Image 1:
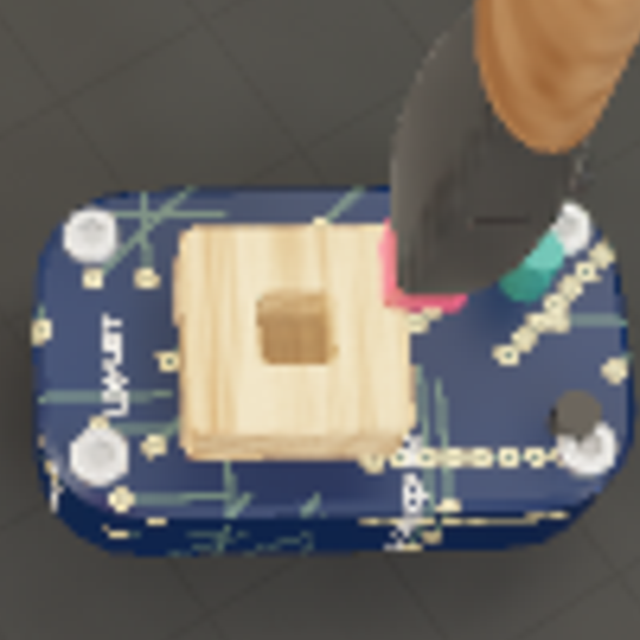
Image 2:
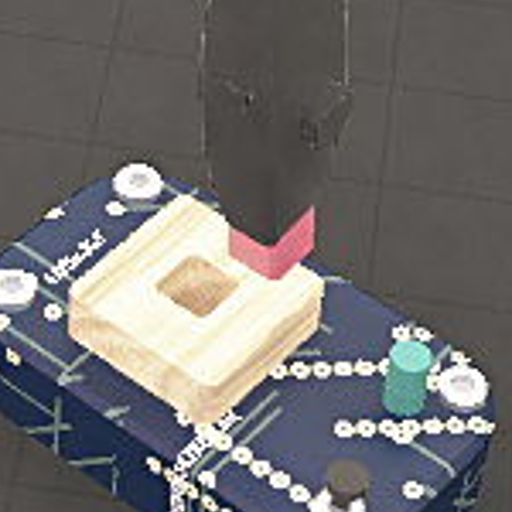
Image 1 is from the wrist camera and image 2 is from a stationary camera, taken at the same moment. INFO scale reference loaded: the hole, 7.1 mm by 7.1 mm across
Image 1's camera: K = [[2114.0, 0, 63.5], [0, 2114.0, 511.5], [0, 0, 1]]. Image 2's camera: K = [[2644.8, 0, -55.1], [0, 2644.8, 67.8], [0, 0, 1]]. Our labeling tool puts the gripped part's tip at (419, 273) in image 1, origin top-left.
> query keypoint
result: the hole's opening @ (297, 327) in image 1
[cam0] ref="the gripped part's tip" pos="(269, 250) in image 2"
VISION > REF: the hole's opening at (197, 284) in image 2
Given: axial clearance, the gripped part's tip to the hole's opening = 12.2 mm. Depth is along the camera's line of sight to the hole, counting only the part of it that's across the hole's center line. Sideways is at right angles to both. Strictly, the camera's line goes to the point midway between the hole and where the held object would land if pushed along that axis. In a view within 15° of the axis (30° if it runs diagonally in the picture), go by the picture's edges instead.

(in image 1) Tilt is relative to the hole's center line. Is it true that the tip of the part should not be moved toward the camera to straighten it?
No
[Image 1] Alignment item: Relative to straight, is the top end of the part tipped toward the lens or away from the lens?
The top end is tipped 5° toward the lens.
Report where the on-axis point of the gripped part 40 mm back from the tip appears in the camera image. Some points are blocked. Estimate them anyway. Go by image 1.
(525, 74)
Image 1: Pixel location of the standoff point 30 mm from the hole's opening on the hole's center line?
(348, 173)
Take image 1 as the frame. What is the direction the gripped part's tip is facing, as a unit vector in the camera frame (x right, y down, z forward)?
[-0.01, 0.22, 0.98]
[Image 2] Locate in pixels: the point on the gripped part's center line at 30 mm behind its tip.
(274, 46)
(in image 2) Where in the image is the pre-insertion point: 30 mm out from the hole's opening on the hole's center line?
(217, 81)
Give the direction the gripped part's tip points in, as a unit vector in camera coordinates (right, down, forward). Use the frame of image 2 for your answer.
[0.07, 0.69, 0.72]
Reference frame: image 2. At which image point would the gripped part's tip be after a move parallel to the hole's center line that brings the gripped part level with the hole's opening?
(259, 328)
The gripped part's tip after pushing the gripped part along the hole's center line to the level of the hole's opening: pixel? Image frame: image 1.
(394, 329)
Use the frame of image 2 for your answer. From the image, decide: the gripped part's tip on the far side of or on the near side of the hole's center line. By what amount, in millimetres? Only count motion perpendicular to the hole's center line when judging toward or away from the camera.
Near side, 5.2 mm
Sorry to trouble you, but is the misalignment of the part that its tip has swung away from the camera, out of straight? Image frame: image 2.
Yes
